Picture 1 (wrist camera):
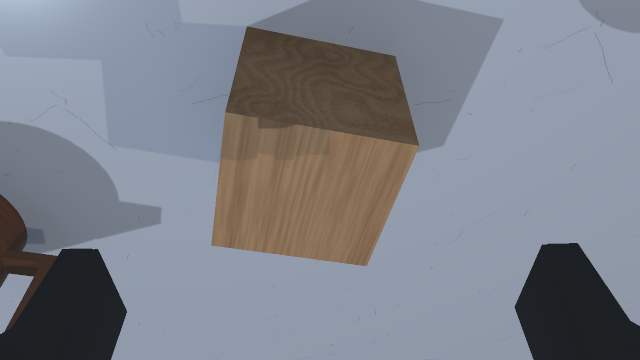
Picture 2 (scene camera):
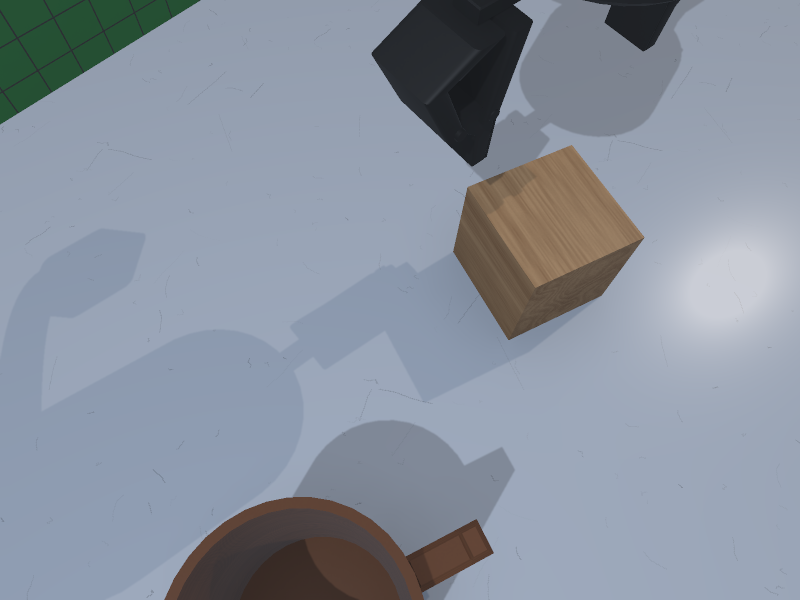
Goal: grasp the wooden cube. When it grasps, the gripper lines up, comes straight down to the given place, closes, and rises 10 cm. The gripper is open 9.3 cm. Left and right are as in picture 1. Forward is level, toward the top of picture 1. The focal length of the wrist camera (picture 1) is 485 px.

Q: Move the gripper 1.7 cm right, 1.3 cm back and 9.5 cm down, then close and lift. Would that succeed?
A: No

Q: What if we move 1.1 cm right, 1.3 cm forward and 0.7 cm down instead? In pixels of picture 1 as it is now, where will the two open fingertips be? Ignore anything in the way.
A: (155, 220) and (580, 215)

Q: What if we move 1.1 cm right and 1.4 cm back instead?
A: (174, 318) and (554, 314)

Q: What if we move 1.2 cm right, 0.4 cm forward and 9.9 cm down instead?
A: (225, 57) and (474, 54)

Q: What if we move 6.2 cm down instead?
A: (174, 124) and (463, 121)
